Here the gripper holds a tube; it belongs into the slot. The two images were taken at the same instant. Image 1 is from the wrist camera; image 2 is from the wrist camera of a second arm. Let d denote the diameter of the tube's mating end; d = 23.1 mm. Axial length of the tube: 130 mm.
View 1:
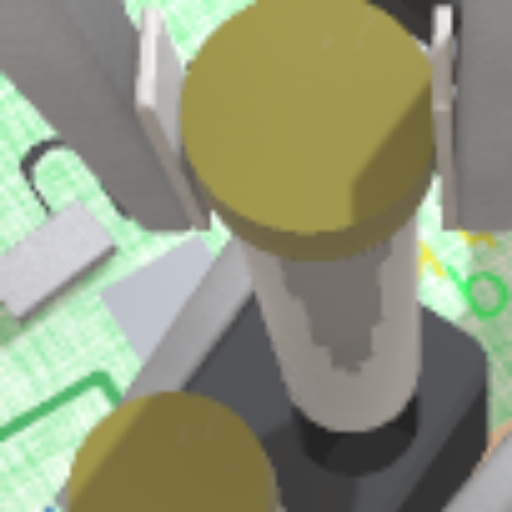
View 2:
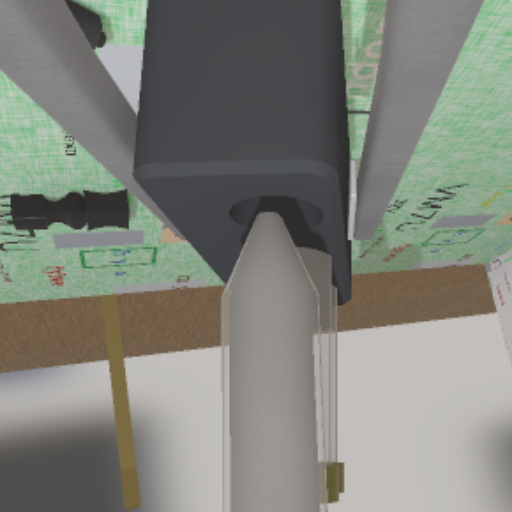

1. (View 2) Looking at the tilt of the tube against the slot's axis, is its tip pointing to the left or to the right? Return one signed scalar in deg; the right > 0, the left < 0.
-3
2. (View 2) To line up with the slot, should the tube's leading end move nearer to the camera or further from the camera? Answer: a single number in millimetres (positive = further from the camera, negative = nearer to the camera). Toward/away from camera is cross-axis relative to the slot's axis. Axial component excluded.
2
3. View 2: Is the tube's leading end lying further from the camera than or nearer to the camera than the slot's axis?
nearer
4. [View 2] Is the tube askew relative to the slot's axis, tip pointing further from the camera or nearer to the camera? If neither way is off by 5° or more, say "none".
none
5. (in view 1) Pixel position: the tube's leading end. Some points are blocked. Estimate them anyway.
(355, 394)
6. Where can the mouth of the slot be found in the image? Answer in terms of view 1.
(355, 412)
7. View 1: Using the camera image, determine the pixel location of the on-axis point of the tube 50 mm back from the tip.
(343, 318)
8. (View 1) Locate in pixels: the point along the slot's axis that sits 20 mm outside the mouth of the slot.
(346, 384)
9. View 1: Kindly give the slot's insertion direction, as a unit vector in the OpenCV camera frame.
[0.00, 0.26, 0.97]
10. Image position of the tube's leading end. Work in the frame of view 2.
(268, 216)
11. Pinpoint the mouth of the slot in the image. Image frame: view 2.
(277, 215)
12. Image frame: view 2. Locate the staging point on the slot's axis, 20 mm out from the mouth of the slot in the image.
(275, 292)
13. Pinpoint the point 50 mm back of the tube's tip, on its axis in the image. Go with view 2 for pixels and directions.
(273, 420)
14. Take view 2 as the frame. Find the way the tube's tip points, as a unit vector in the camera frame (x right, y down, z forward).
[-0.05, -0.97, 0.23]
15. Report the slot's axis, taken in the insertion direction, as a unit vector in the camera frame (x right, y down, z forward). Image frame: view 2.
[0.00, -0.97, 0.22]
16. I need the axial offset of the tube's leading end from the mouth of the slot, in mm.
1 mm
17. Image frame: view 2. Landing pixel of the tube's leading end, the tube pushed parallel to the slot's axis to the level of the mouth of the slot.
(268, 211)
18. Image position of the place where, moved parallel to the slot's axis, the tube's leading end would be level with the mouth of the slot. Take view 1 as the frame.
(356, 396)
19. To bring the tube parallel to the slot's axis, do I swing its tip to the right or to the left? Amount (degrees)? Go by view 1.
right, 2°
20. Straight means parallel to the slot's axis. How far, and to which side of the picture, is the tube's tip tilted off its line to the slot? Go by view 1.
2° to the left
